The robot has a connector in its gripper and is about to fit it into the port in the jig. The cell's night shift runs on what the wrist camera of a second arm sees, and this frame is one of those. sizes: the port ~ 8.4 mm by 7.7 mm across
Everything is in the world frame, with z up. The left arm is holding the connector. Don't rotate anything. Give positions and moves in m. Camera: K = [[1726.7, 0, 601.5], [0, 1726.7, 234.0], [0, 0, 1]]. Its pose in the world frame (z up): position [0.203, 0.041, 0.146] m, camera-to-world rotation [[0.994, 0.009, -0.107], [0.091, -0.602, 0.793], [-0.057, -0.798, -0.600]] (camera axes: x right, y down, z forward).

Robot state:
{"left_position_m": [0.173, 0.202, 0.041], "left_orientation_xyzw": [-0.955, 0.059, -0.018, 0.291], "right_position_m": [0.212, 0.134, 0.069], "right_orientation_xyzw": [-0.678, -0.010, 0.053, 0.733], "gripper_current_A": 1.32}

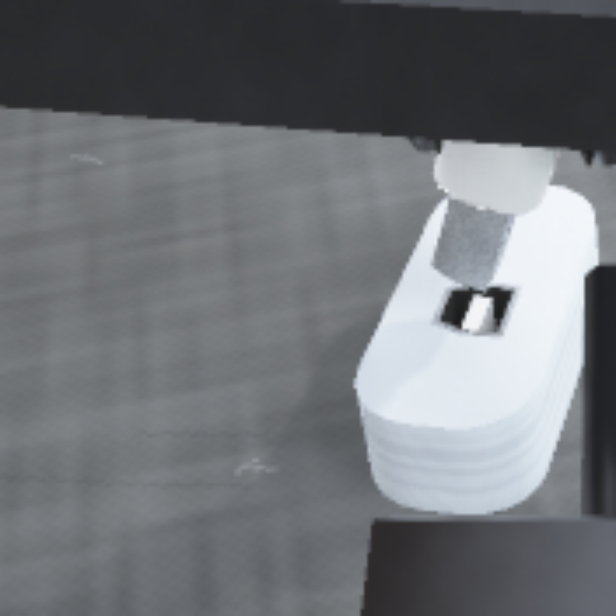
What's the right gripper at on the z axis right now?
0.069
